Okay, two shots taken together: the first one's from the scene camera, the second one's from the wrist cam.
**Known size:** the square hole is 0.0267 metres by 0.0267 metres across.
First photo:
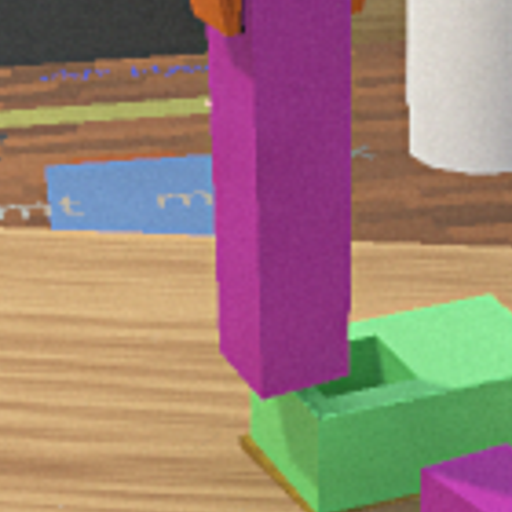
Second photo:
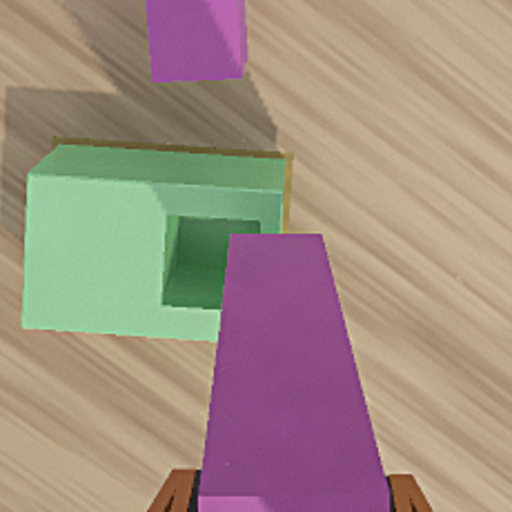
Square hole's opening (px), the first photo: [351, 365]
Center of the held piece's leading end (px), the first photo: [284, 363]
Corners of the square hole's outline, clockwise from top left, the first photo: [284, 353], [375, 334], [418, 378], [325, 398]
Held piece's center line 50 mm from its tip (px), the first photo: [281, 193]
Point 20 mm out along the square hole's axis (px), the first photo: [351, 296]
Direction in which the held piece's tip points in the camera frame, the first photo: [0.00, 0.75, 0.66]
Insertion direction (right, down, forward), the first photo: [0.00, 0.82, 0.58]
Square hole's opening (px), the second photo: [210, 263]
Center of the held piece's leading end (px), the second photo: [275, 279]
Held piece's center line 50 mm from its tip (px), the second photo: [280, 368]
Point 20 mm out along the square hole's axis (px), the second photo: [201, 298]
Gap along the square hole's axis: 0.4 cm
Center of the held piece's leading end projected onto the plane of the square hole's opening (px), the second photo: [276, 272]
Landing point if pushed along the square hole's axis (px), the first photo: [284, 377]
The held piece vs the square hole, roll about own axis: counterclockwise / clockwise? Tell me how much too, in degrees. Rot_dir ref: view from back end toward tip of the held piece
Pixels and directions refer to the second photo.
Counterclockwise, 3°
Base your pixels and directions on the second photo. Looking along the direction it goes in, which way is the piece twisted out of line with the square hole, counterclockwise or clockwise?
It's twisted 3° counterclockwise out of line.
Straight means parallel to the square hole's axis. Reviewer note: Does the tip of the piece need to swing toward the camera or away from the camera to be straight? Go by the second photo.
The tip needs to swing 6° toward the camera.
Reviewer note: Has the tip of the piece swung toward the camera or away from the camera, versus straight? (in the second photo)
The tip has swung 6° away from the camera.
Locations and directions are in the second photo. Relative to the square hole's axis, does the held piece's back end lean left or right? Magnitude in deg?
Right, 2°
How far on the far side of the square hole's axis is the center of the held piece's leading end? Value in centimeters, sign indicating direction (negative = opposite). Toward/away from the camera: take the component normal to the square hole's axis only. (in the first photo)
-0.7
